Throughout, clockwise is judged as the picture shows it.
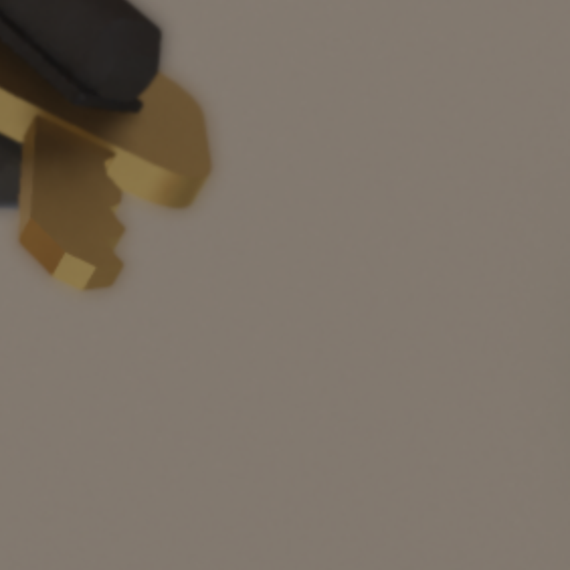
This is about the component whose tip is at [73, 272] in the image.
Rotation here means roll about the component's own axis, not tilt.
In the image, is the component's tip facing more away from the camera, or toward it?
toward
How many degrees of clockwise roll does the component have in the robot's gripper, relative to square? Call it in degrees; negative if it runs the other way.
-6
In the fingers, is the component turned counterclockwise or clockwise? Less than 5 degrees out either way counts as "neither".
counterclockwise
